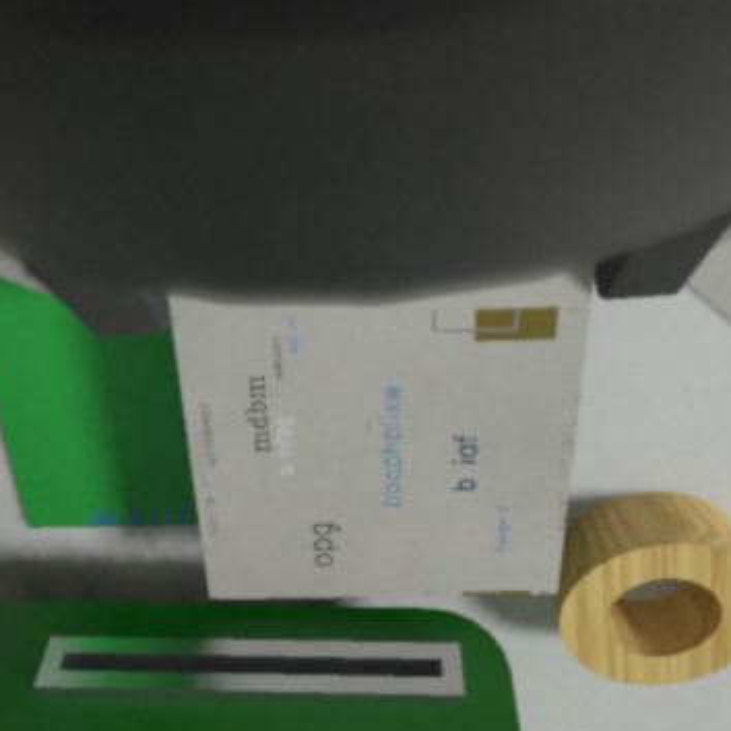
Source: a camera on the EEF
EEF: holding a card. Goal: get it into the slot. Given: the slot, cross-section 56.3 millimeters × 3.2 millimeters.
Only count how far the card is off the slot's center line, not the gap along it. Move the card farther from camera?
No

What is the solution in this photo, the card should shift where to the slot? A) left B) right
A
